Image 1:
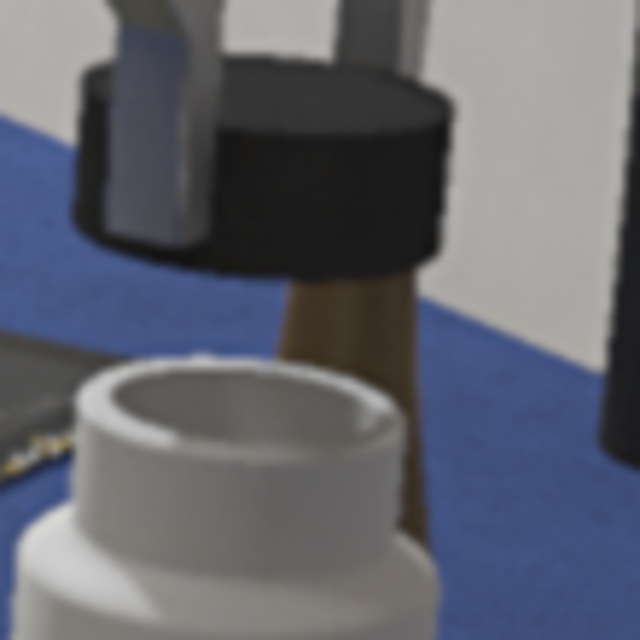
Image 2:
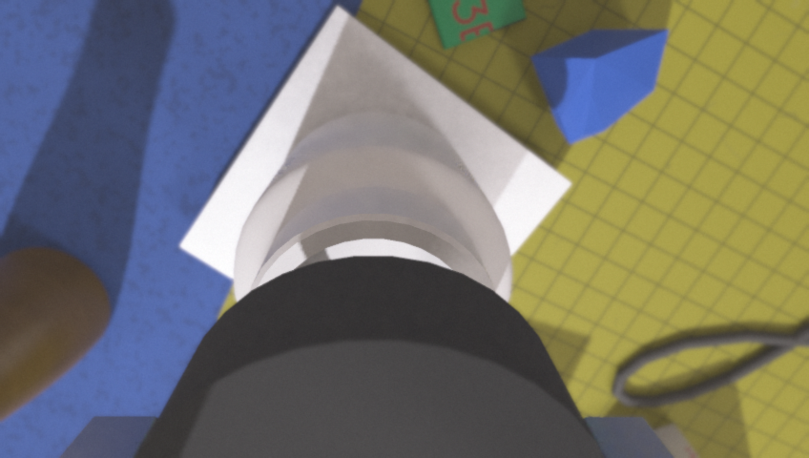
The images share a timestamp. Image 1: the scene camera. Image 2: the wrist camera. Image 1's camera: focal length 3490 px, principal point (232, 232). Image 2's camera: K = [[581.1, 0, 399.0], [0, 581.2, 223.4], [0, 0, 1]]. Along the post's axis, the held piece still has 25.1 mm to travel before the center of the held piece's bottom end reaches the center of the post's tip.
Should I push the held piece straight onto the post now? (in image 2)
Yes. It's lined up and straight, so push it straight on.
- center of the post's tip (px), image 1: (242, 404)
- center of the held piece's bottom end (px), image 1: (256, 233)
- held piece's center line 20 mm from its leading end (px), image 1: (267, 94)
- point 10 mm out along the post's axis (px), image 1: (248, 336)
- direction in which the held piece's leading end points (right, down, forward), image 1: [-0.08, 0.97, 0.25]
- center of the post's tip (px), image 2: (373, 339)
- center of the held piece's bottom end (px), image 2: (372, 432)
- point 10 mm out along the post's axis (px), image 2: (372, 371)
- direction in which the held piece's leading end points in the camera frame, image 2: [-0.04, -0.32, 0.95]
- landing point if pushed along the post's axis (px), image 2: (373, 339)
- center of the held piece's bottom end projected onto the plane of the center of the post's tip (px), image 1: (242, 404)
